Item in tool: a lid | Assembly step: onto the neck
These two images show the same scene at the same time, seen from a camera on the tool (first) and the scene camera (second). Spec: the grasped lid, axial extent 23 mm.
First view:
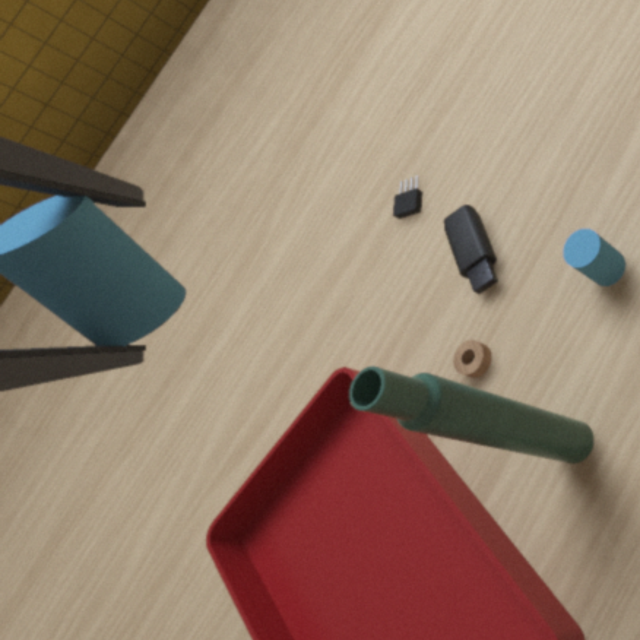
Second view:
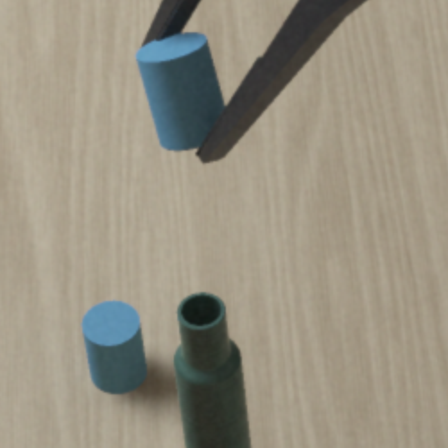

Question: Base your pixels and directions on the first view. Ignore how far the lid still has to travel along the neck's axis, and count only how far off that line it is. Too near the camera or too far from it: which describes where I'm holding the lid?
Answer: Too near the camera.

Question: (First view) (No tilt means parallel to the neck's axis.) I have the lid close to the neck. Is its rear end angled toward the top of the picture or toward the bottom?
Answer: Top

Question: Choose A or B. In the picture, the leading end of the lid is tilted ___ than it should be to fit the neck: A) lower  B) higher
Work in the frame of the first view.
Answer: A

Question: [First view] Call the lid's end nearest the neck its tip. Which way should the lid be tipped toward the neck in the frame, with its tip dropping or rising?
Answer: rising

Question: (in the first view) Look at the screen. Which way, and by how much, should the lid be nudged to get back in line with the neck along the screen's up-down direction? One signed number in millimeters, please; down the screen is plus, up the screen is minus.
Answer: +2.5 mm

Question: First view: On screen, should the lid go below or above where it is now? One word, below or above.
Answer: below

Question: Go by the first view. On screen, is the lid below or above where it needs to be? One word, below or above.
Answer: above
